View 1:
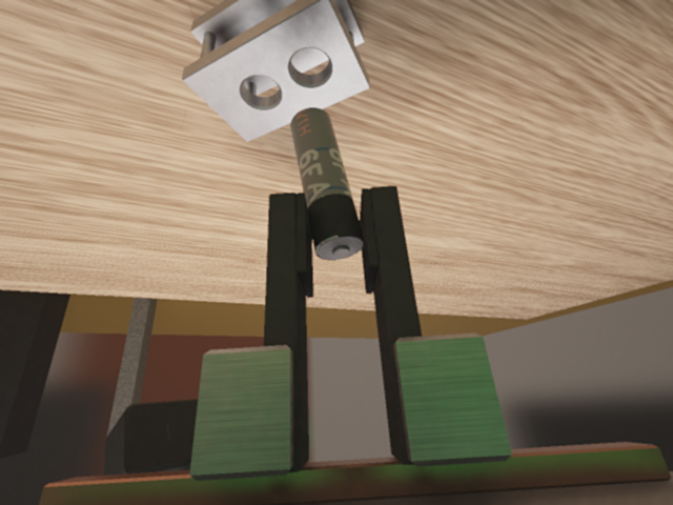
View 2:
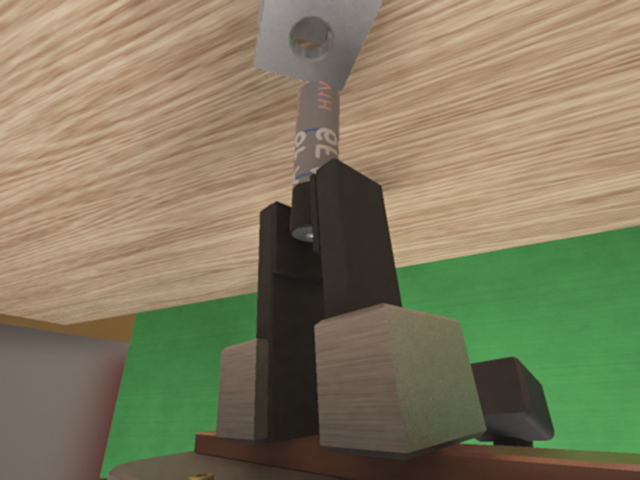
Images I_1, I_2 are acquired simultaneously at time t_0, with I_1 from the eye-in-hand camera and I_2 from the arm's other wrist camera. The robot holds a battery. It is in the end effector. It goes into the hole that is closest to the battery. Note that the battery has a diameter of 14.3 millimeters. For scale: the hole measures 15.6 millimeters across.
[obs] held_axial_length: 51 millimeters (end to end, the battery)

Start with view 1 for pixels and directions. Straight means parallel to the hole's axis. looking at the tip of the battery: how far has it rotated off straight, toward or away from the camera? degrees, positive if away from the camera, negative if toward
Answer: +3°
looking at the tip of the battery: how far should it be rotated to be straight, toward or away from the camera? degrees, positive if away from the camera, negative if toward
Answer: -3°
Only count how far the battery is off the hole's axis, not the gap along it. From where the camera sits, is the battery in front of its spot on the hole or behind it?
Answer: in front
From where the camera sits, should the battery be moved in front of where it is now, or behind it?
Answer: behind
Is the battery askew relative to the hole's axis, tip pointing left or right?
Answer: Left
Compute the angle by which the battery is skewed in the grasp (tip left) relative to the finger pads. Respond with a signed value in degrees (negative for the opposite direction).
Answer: 8
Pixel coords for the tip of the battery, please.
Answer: (310, 124)
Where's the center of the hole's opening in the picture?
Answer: (310, 68)
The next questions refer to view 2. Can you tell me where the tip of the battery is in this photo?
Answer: (318, 96)
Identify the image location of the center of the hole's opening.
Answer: (311, 40)
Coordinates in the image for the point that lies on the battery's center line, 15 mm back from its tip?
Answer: (317, 133)
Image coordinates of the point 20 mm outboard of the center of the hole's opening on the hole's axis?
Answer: (313, 75)
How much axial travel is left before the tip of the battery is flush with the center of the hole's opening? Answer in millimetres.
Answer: 30.1 mm
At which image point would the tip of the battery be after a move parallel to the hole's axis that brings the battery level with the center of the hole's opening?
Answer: (315, 42)
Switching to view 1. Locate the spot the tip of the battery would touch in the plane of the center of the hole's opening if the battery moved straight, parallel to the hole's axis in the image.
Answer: (308, 65)
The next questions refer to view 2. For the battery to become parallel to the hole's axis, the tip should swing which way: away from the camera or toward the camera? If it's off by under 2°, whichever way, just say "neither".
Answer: Away
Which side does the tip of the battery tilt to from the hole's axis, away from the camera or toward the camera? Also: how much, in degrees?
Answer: Toward, 8°
